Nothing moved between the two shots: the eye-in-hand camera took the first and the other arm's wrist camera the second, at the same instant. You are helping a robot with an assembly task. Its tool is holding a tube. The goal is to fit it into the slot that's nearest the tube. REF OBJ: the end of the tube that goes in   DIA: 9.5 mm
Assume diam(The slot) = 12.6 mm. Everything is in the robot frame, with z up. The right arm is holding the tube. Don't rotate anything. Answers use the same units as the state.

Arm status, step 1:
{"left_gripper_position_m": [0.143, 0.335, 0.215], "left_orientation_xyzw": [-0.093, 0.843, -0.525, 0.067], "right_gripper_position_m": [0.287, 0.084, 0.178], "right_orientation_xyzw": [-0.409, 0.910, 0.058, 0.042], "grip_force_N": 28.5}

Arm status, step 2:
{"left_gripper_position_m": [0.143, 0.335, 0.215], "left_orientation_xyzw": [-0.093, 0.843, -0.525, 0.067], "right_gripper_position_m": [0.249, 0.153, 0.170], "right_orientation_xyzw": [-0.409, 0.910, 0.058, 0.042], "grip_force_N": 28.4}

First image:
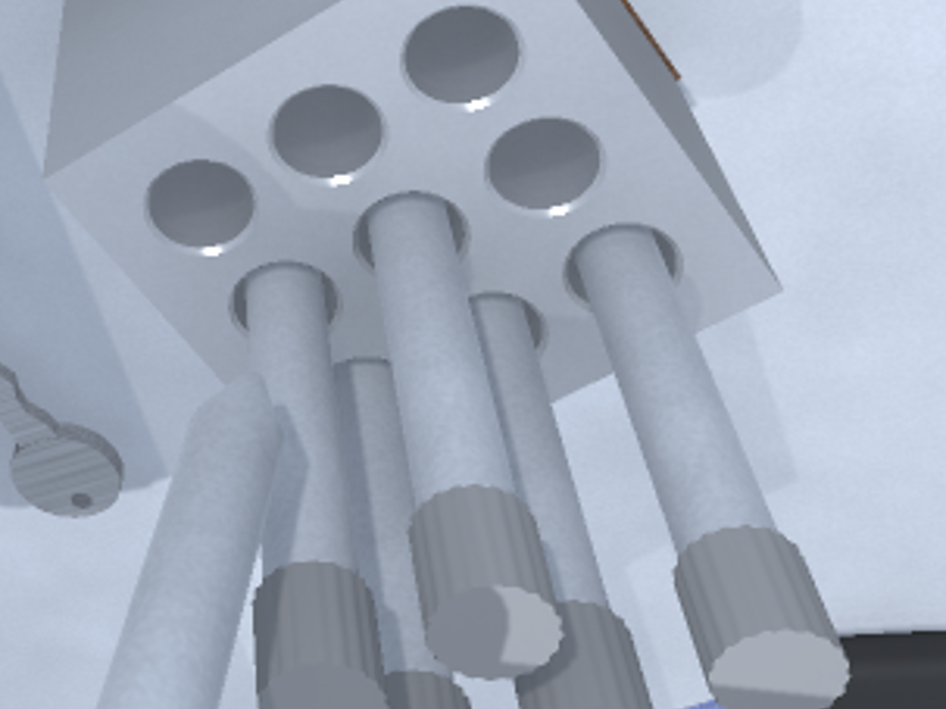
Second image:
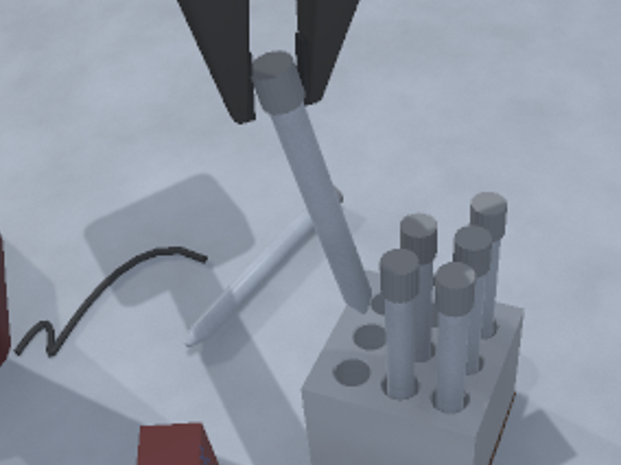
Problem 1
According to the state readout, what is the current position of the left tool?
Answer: [0.143, 0.335, 0.215]
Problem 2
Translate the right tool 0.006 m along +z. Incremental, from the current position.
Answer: [0.000, 0.000, 0.006]
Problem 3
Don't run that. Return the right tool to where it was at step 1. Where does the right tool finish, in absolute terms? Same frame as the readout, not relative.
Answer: [0.287, 0.084, 0.178]
